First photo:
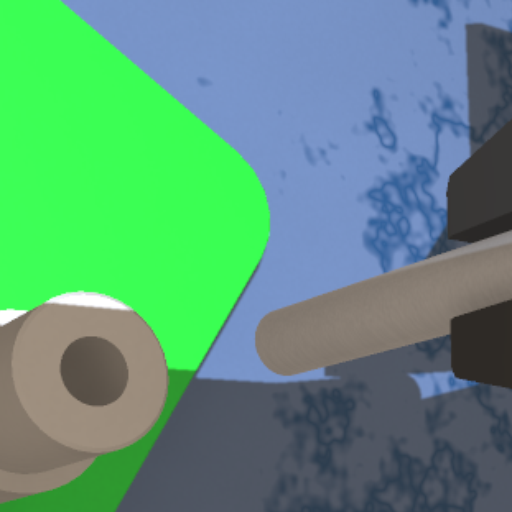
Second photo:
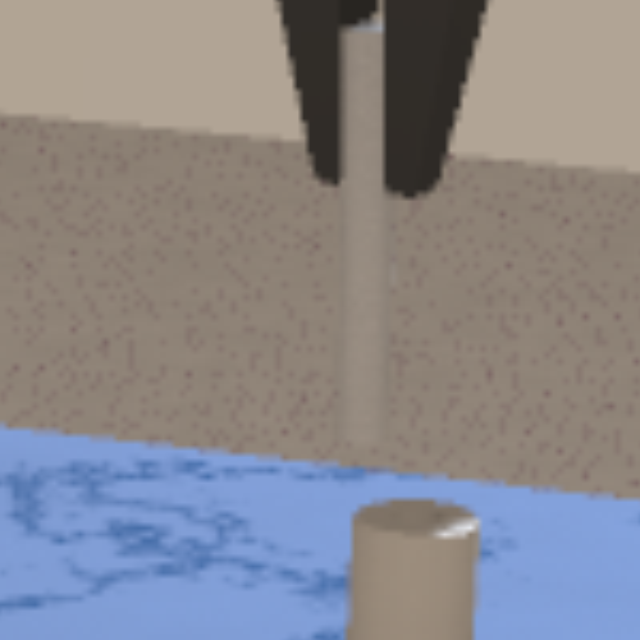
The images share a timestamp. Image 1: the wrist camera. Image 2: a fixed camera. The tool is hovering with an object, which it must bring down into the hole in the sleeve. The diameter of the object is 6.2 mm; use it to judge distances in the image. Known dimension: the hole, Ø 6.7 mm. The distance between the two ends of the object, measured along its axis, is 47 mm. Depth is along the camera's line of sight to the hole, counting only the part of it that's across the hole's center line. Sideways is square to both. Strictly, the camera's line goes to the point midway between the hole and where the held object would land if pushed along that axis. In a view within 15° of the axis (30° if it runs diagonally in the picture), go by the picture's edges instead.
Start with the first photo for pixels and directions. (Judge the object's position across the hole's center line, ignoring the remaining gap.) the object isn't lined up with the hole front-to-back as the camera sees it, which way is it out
back, away from the camera
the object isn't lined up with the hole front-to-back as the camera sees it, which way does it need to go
forward, toward the camera
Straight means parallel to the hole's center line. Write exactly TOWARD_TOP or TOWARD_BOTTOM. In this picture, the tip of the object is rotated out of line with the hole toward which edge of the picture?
TOWARD_TOP
